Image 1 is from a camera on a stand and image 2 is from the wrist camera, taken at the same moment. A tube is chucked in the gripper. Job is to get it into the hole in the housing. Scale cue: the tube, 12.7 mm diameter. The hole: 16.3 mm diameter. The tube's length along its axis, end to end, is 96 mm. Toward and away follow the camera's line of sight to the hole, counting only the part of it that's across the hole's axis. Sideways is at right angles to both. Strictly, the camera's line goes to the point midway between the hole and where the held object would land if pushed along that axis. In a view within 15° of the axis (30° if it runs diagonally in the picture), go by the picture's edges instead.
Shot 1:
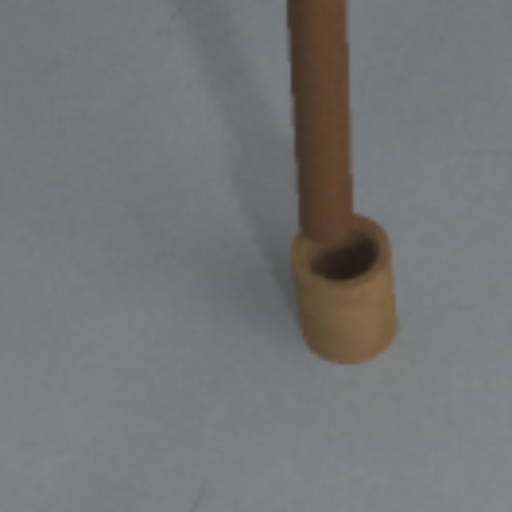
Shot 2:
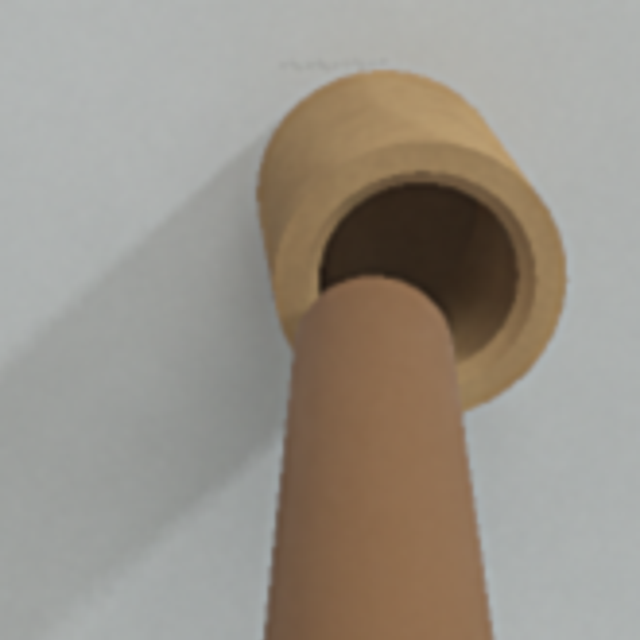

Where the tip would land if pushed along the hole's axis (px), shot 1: (327, 233)
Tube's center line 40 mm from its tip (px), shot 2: (376, 561)
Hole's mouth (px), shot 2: (420, 283)
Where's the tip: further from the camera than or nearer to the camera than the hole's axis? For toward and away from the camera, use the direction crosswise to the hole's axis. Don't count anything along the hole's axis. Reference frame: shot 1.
Further
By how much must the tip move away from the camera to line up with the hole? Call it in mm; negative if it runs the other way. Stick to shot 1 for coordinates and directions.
-5.9
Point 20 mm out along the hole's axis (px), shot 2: (456, 366)
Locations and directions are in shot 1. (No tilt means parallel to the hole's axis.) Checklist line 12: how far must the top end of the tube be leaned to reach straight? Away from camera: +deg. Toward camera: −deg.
-5°
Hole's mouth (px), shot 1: (340, 250)
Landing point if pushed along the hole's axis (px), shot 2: (369, 341)
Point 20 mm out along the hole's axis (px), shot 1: (333, 193)
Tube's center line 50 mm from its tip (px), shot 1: (319, 58)
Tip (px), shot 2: (372, 353)
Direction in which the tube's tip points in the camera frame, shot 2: [0.13, -0.23, 0.96]
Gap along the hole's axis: 3.0 mm
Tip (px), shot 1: (326, 224)
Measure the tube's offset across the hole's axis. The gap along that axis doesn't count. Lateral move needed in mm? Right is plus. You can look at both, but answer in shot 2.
5.5 mm
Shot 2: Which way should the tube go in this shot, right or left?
It should go right.
